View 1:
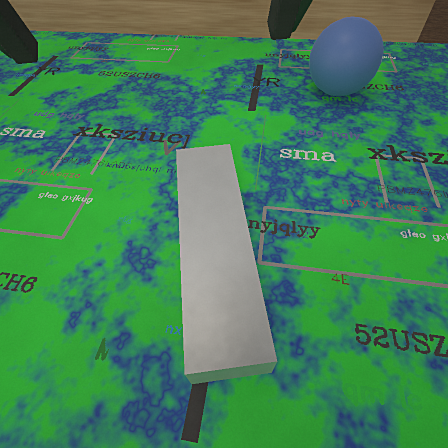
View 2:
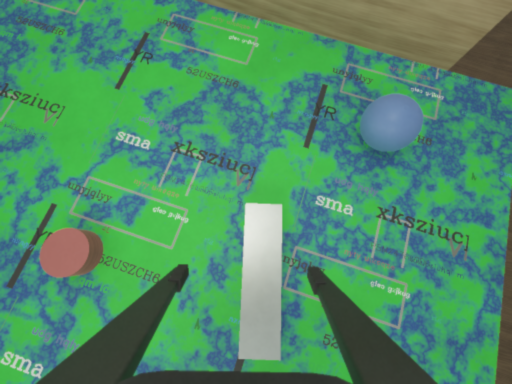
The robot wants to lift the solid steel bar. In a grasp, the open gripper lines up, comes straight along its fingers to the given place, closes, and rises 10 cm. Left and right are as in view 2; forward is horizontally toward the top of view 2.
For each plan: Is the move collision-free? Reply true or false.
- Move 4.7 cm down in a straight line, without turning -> true
